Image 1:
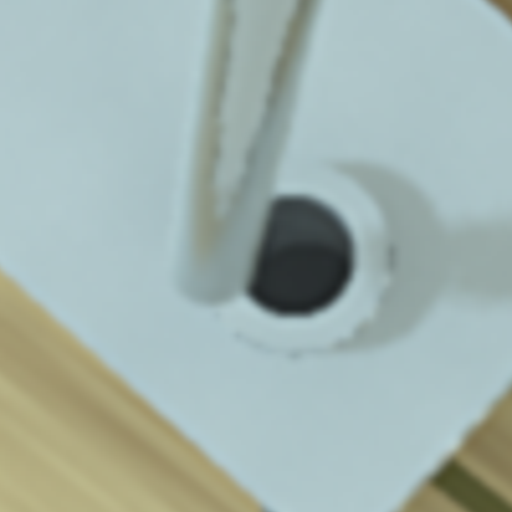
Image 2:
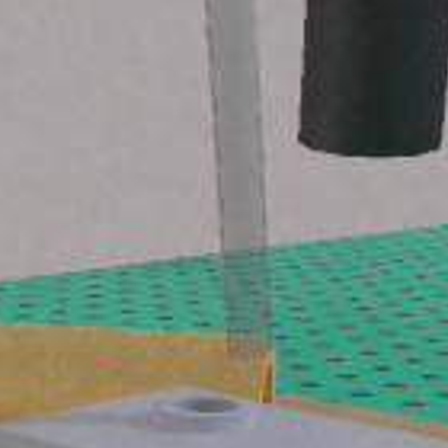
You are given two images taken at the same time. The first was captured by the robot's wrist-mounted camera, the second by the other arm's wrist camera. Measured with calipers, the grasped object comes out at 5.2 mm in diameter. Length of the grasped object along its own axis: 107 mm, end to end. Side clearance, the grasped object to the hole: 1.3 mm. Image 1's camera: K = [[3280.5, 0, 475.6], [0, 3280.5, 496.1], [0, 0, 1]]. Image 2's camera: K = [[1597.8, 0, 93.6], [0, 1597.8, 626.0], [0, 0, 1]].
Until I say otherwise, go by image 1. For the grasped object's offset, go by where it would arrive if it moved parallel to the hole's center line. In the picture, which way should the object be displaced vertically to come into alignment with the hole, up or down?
Up
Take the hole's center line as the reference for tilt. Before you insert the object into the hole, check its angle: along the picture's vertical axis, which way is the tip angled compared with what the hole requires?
Down
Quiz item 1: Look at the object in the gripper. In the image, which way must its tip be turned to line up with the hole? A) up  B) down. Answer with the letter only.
A
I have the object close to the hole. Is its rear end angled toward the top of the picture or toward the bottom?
Top
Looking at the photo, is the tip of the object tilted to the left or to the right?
To the left.
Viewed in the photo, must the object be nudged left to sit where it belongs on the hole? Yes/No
No
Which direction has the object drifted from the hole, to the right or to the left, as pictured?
It has drifted to the left.
